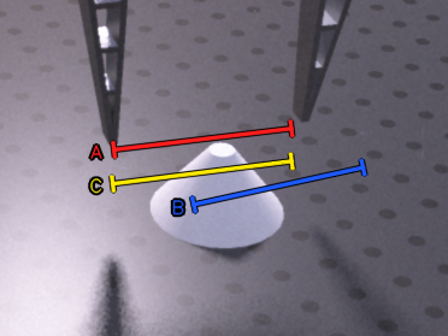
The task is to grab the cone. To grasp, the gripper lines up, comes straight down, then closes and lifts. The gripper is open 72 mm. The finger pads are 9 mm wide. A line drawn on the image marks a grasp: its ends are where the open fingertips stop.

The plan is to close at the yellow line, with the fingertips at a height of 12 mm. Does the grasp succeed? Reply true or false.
false
